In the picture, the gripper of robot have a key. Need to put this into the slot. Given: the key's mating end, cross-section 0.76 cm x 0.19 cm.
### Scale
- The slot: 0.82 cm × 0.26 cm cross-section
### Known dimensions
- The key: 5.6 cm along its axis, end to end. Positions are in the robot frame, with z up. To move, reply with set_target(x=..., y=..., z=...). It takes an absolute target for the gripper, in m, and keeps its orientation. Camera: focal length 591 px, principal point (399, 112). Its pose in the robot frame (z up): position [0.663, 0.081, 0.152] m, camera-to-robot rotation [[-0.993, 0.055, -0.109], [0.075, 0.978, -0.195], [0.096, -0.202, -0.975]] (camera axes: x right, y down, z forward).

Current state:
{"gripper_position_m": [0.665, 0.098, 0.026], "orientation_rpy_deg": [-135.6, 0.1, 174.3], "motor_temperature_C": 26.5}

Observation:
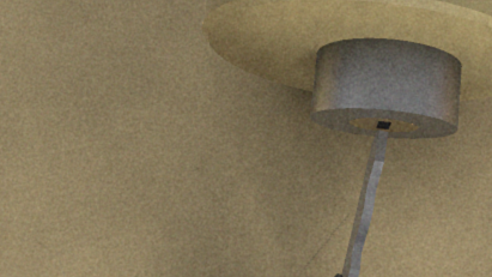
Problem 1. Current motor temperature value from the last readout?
26.5 C
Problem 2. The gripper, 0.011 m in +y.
set_target(x=0.665, y=0.109, z=0.026)
